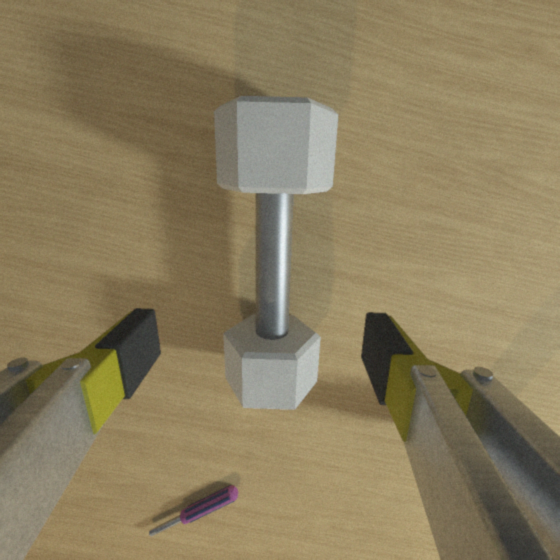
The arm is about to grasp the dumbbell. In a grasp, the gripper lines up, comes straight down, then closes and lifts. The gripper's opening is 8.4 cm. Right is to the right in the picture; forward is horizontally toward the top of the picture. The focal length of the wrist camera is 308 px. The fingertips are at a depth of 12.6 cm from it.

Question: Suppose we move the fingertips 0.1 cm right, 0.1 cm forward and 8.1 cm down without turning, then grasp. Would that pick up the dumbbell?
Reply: No.
